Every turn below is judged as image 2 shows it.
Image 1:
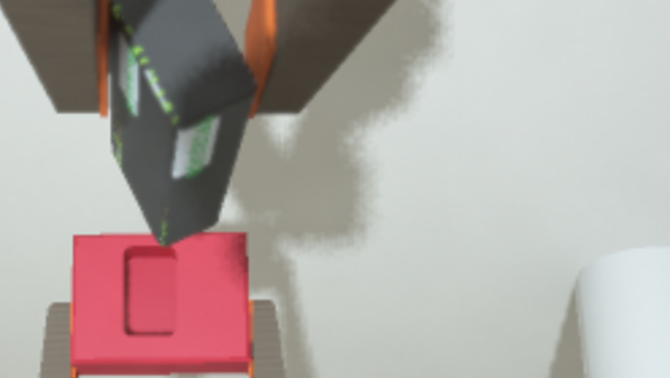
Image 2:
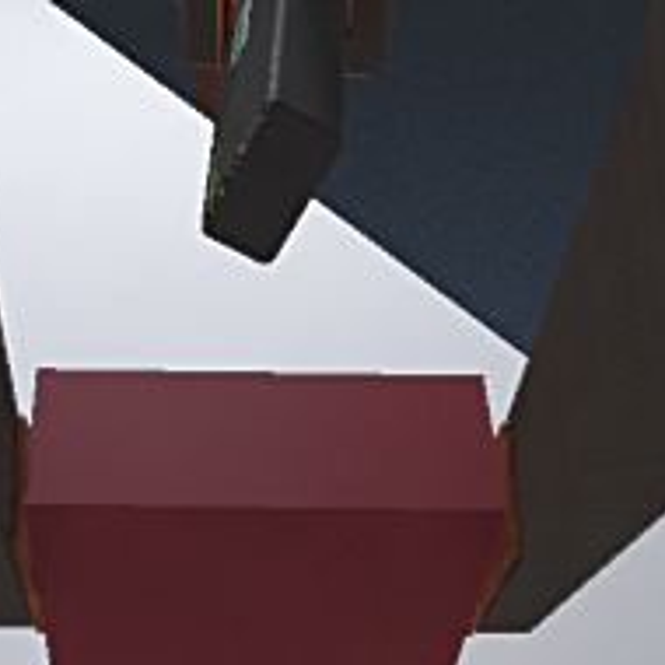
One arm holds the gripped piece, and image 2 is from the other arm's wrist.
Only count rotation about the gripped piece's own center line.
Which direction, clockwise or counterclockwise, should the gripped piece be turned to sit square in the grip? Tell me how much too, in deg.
counterclockwise, 25°
